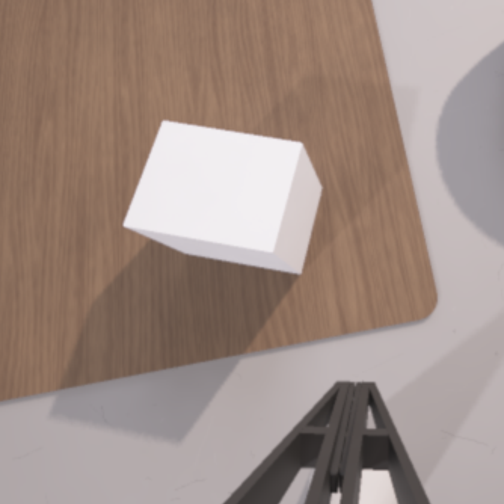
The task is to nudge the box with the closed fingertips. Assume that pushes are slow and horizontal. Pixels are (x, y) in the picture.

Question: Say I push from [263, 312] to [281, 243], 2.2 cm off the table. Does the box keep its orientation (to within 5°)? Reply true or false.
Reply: false
